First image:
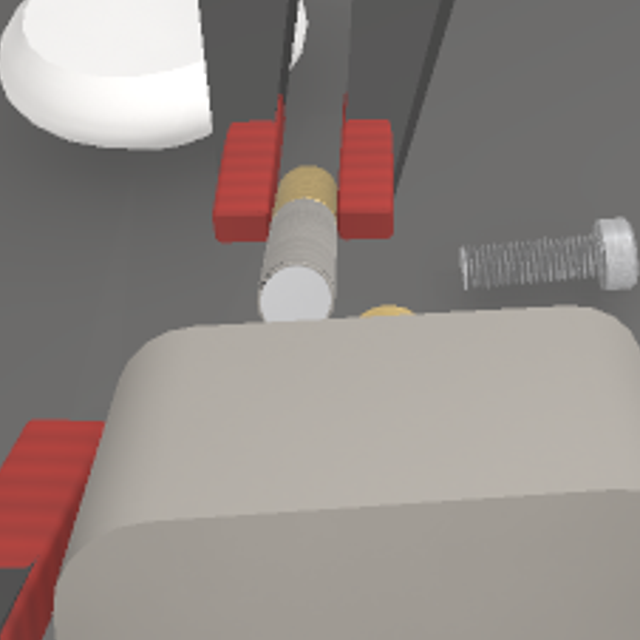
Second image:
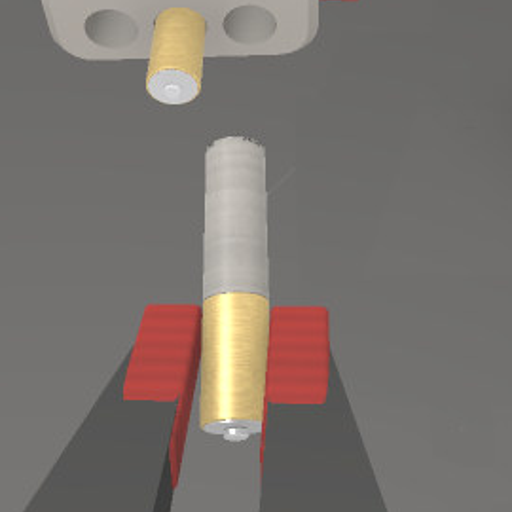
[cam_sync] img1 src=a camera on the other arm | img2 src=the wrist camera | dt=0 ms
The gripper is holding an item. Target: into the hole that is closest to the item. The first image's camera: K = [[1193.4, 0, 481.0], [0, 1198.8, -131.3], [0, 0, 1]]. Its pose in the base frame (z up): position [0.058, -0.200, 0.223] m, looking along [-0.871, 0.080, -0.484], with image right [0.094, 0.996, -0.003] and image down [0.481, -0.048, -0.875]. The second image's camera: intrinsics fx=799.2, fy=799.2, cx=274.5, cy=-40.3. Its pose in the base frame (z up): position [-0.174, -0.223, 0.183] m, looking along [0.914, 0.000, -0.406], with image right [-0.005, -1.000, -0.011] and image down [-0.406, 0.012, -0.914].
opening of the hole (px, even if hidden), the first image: (259, 443)
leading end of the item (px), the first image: (295, 300)
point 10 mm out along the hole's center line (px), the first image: (266, 383)
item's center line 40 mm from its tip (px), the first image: (306, 202)
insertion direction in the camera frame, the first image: [0.09, 0.25, -0.96]
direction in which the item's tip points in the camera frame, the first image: [0.11, 0.05, -0.99]
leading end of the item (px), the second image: (235, 149)
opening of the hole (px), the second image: (249, 25)
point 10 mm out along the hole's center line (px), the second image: (248, 59)
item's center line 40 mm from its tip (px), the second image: (236, 397)
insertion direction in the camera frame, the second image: [-0.01, -0.62, 0.78]
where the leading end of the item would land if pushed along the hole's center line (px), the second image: (240, 33)
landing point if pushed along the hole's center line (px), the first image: (279, 460)
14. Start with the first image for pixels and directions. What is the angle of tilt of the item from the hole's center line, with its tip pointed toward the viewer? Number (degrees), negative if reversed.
11
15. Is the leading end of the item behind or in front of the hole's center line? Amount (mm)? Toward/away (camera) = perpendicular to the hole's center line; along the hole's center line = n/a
behind, 2.1 mm
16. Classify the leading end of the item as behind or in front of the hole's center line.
behind
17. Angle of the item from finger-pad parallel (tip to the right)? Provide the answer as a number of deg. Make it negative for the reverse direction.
4
